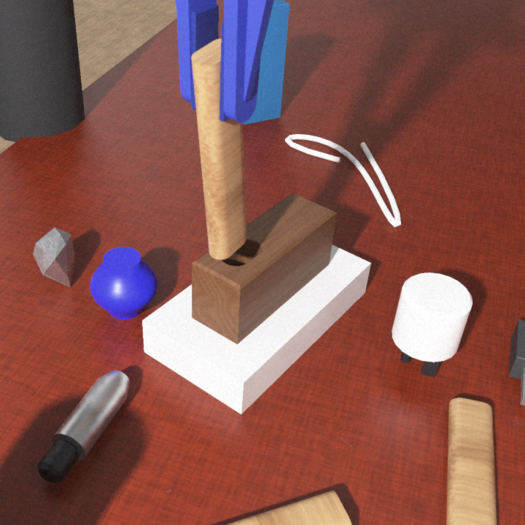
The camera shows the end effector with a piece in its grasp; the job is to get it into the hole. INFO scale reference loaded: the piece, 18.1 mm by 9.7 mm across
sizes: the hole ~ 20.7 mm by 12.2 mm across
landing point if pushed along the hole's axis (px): [226, 270]
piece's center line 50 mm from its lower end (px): [221, 144]
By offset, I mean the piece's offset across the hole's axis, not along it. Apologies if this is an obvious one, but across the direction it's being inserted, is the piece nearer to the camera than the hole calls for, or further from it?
nearer
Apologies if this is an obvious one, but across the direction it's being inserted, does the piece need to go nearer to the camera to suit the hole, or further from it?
further
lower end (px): [227, 245]
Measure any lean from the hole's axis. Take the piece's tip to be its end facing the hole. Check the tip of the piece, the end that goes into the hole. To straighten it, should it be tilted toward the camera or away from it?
Toward the camera
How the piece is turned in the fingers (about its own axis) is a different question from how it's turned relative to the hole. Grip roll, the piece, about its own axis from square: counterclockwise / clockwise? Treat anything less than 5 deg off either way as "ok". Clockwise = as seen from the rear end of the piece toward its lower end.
ok
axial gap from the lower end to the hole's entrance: 13.2 mm
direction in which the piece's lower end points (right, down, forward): [0.01, 0.69, 0.72]
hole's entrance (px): [241, 252]
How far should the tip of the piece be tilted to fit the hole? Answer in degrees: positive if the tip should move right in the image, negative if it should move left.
-4°
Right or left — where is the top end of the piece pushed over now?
It is pushed over to the left.
